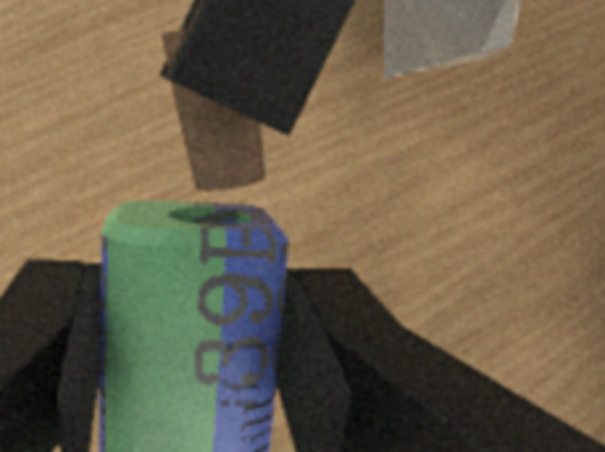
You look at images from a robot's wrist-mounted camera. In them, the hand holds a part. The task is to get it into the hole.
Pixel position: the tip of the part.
[230, 182]
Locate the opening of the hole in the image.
[209, 216]
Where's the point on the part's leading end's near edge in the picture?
[230, 189]
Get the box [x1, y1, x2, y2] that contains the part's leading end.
[195, 174, 265, 191]
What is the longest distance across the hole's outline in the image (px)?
85 px
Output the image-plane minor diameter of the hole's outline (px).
17 px
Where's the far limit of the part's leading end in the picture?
[230, 176]
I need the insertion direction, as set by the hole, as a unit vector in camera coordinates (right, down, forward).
[-0.04, 0.99, 0.11]
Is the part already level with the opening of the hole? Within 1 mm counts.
No
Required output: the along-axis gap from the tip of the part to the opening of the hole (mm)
4.7 mm
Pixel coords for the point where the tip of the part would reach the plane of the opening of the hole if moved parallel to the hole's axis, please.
[228, 214]
